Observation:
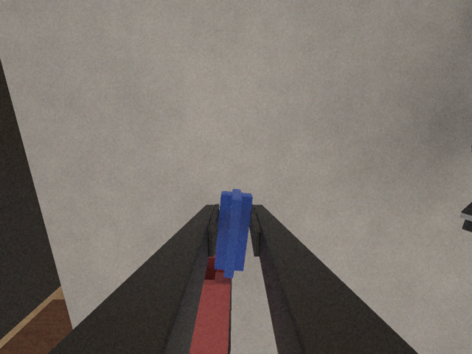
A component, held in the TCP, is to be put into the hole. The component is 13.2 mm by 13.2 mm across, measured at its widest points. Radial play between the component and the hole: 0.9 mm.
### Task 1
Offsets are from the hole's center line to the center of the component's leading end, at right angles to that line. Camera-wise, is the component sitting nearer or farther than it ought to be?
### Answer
nearer

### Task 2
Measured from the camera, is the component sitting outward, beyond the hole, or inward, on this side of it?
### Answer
Inward

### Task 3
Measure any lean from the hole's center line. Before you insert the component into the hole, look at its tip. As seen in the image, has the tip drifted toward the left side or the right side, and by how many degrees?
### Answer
The left side, 4 degrees

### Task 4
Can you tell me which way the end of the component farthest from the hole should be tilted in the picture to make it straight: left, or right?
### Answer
Left

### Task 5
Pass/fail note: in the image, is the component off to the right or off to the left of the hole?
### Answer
Off to the right

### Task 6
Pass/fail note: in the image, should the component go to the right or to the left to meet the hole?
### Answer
To the left

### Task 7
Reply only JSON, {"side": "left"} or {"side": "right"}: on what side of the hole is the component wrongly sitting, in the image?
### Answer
{"side": "right"}
